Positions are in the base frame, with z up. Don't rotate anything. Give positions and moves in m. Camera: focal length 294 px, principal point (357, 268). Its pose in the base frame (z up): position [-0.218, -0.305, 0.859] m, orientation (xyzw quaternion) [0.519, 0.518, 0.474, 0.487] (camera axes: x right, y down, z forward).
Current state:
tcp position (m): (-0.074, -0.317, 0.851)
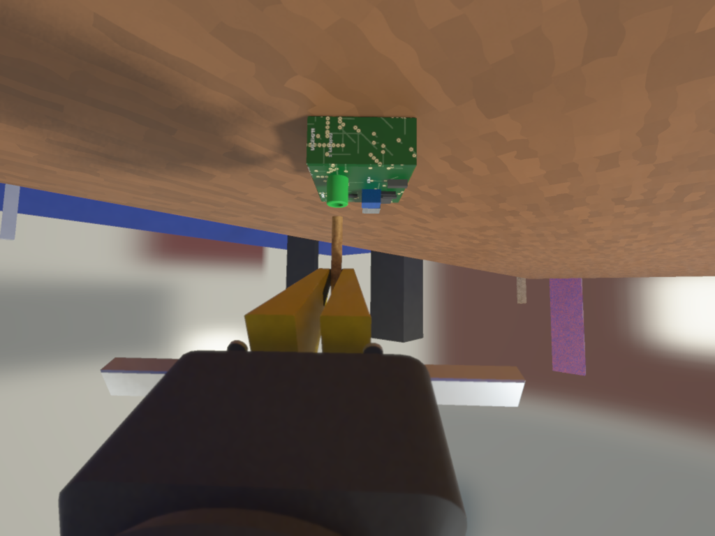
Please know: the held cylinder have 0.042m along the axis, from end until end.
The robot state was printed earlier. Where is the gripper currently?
(-0.074, -0.317, 0.851)
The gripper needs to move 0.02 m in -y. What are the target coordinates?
(-0.074, -0.337, 0.851)
